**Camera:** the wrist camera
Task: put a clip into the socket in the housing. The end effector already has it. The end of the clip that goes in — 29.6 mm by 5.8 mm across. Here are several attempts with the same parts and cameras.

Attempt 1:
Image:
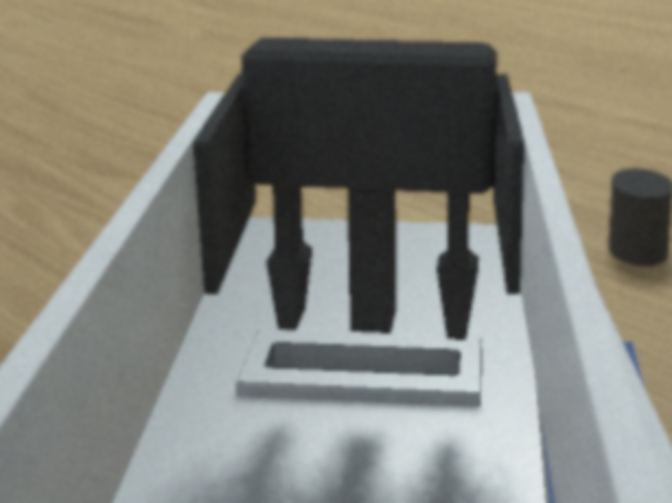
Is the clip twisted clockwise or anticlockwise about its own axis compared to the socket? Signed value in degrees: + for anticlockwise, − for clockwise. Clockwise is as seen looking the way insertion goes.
-2

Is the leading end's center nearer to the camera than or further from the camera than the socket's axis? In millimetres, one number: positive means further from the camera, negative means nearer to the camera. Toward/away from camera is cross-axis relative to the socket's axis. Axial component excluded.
-7.9

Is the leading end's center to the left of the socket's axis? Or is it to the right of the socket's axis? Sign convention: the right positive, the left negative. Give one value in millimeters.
1.7

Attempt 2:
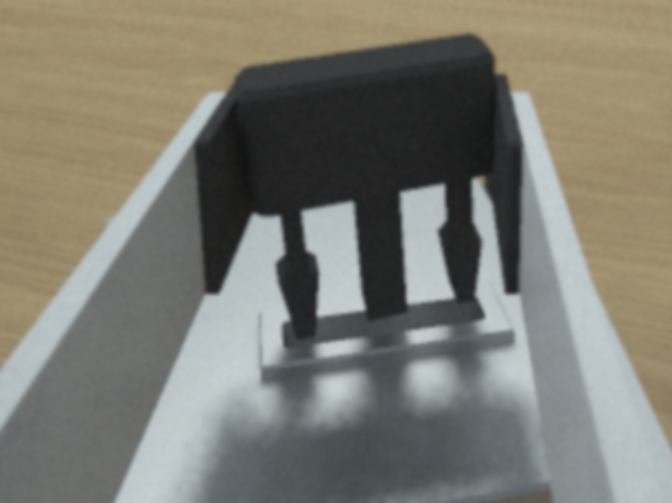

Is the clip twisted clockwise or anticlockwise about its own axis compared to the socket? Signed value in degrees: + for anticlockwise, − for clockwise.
2

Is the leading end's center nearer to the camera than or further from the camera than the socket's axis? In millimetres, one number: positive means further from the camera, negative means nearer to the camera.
0.0

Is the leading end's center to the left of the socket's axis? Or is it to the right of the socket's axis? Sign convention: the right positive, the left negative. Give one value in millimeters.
0.0

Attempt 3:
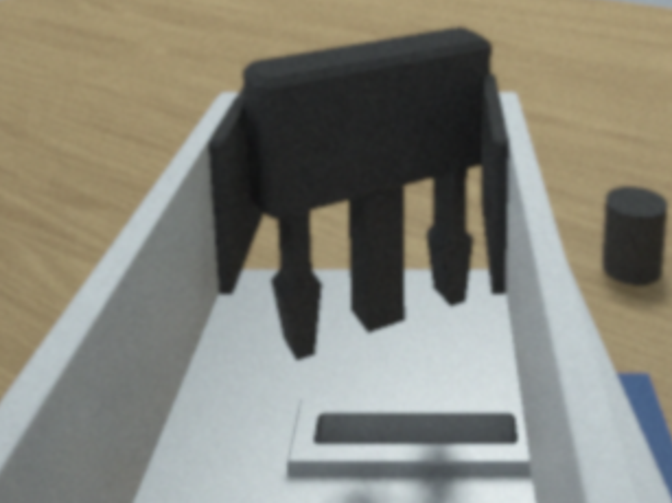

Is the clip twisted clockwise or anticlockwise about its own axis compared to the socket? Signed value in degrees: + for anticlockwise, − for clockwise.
29

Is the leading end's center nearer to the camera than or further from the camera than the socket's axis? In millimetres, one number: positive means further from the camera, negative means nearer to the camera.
0.5

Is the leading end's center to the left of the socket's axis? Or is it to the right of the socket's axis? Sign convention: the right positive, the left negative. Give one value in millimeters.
-5.4

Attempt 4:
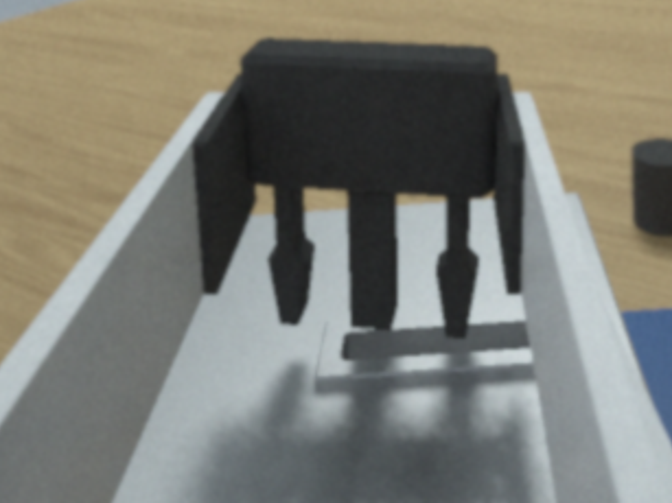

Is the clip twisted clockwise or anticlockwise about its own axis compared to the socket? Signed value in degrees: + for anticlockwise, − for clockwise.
-7

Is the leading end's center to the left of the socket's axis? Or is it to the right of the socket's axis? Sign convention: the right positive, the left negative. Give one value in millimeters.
-9.8

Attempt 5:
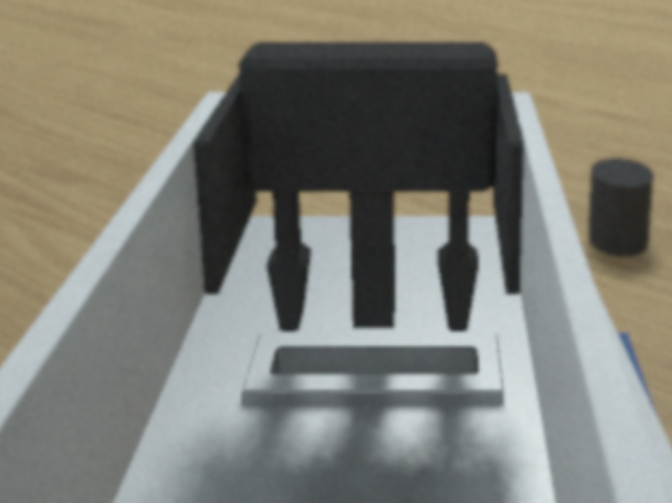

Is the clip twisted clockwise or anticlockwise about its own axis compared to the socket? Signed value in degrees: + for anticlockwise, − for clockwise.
0

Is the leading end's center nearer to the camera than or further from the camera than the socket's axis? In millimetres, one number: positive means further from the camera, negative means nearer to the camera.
0.0

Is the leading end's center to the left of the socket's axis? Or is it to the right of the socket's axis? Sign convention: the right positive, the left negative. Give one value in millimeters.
0.0

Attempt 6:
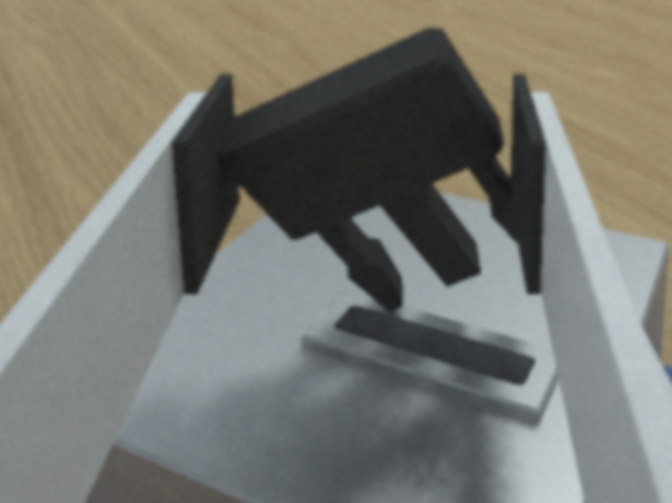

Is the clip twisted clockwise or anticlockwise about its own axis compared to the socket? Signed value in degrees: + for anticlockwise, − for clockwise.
24

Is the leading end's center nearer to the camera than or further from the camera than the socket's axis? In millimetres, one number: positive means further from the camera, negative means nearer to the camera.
8.4

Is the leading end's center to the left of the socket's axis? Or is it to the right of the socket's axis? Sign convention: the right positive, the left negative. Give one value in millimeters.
4.7

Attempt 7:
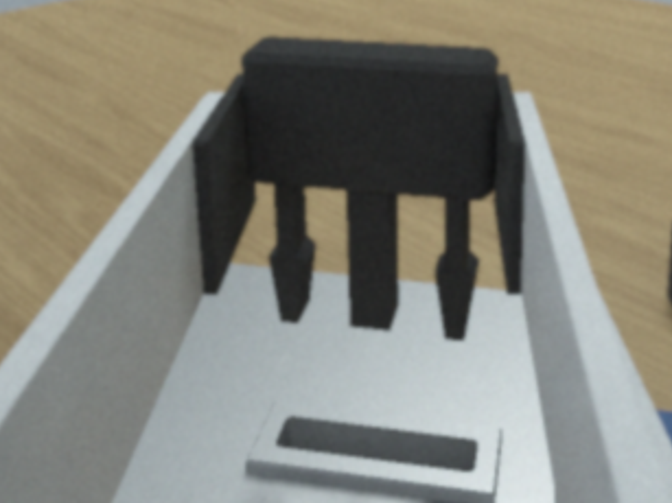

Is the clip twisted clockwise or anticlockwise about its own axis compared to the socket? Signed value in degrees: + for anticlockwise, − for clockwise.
0

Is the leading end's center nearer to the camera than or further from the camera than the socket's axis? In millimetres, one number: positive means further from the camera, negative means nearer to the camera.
0.1

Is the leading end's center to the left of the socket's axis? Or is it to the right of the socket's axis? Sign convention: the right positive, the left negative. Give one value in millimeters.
0.0

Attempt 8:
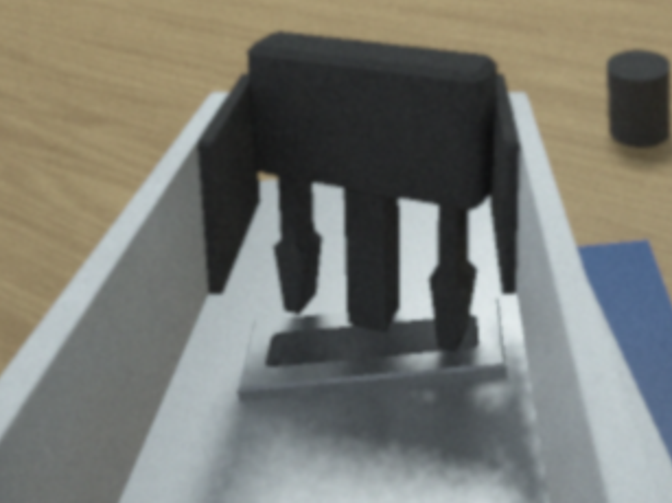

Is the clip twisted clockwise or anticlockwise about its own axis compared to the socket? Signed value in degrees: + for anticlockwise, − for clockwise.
-20

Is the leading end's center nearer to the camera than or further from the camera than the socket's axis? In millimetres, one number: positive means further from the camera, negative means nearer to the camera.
2.5

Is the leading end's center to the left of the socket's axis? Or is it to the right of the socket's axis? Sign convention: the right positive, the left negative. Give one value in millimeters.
0.8
